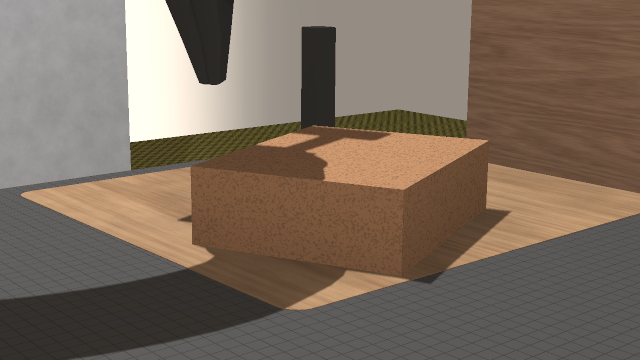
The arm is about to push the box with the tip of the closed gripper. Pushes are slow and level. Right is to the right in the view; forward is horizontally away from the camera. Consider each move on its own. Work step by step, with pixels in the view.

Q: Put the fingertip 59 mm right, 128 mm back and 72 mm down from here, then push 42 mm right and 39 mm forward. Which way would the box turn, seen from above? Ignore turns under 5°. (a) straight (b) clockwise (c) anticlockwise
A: Center of mass: [350, 189]
Path: [304, 256] to [383, 235]
Looking along the push, its line passes 50 mm right of the center of mass.
Pushing on the right turns it counterclockwise.
Answer: c

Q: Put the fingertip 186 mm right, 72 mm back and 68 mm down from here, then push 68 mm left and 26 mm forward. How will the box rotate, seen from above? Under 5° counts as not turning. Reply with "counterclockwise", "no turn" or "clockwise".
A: Center of mass: [350, 189]
Path: [533, 221] to [408, 209]
Looking along the push, its line passes 2 mm right of the center of mass.
That leaves almost no lever to turn it.
Answer: no turn
